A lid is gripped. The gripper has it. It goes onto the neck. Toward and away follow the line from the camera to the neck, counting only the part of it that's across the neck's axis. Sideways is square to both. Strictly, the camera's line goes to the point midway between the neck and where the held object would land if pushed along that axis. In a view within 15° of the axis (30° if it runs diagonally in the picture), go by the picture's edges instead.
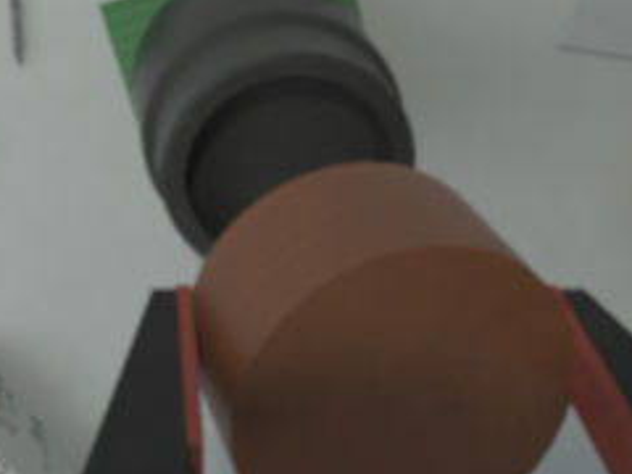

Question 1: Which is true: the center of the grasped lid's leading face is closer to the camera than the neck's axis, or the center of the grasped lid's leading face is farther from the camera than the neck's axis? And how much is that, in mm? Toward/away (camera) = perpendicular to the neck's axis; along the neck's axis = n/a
9.3 mm farther

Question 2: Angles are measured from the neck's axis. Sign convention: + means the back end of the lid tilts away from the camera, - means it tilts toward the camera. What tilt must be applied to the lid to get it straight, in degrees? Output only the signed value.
-3.1

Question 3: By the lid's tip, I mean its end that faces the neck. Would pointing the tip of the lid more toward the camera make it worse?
Yes
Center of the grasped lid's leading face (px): (342,308)
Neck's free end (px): (289,173)
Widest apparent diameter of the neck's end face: 249 px
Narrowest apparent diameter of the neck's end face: 217 px
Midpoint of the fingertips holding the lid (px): (364,310)
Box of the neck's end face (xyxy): [167, 58, 412, 280]
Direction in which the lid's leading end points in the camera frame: [-0.20, -0.35, 0.91]
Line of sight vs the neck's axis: 29.5°
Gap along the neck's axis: 34.1 mm
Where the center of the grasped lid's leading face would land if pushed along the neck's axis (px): (302,212)
